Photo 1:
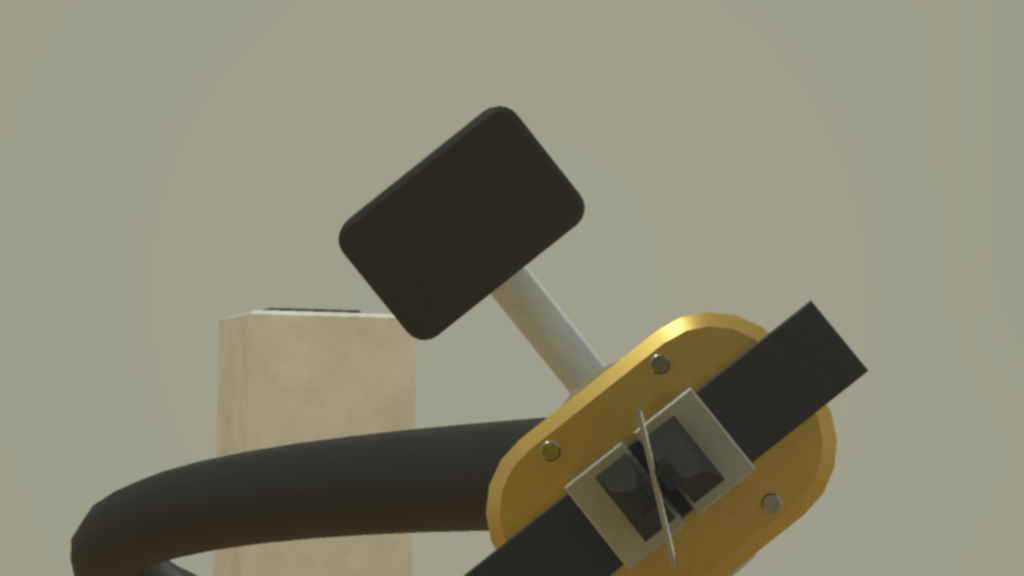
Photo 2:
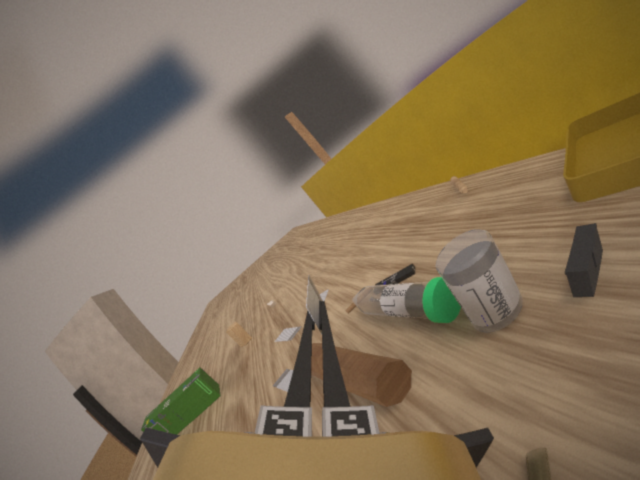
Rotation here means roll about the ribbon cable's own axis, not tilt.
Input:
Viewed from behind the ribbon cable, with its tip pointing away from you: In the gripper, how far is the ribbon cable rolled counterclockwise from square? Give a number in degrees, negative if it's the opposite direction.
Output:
26
